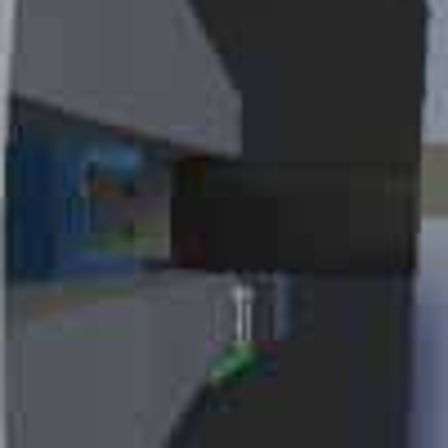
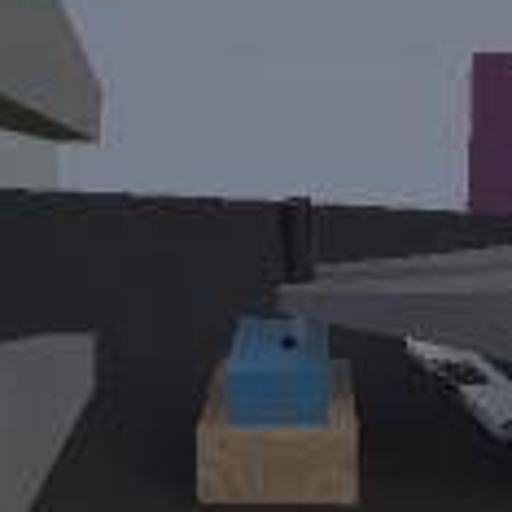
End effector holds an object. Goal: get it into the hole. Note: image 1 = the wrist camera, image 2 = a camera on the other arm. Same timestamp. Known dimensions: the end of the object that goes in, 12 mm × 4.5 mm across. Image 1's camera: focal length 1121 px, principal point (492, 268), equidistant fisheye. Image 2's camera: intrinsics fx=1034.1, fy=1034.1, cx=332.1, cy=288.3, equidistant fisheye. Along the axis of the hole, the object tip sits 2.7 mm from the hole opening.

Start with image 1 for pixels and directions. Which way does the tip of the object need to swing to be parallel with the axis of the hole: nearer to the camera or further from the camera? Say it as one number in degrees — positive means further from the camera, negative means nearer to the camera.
5
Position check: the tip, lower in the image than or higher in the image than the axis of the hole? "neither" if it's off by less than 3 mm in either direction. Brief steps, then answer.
Tip at (95, 212), hole at (93, 207)
Gap along the axis ≈ 2.7 mm
Pushed straight in, it lands at (77, 211)
Its miss has a component of 4.5 px toward the bottom of the picture
Scale that way ≈ 7.26 px/mm
Offset = 4.5 / 7.26 = 0.6 mm
Answer: neither
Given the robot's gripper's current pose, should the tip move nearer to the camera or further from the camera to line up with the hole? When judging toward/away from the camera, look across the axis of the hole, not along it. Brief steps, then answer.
Image 1: tip at (95, 212), hole at (93, 207)
Image 2: tip at (305, 335), hole at (288, 343)
Let g be the gap along the axis, d the offset away from image 1's camera, and s the offset downward in image 1
s ≈ 0.6 mm
In image 1 it looks 0.2 mm out along the axis: 0.91 g + 0.41 d = 0.2
In image 2 it looks 5.3 mm across the axis (right is positive): -0.99 d + 0.15 s = 5.3
Solving: g = 2.6 mm, d = -5.3 mm
Answer: further
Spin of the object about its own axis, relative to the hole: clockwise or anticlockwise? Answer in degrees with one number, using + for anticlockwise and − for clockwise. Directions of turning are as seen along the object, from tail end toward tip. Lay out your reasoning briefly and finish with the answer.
Across its tip, its midline runs from (94, 256) to (96, 167)
Matched to the hole, that would run from (96, 256) to (94, 167)
So it's rolled about 7° clockwise
Answer: -7
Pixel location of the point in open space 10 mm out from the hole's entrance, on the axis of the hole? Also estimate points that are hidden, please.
(159, 209)
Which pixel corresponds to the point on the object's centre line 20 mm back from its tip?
(237, 214)
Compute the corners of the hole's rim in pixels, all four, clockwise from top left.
(85, 164), (100, 161), (102, 249), (87, 254)
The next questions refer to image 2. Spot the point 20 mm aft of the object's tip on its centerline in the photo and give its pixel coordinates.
(300, 275)
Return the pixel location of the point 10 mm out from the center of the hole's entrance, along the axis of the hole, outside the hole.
(288, 313)
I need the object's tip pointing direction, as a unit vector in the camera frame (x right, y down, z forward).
[0.07, 0.97, 0.24]
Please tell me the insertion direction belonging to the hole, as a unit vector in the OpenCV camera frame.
[-0.01, 0.97, 0.24]
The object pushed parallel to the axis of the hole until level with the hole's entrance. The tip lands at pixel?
(305, 343)
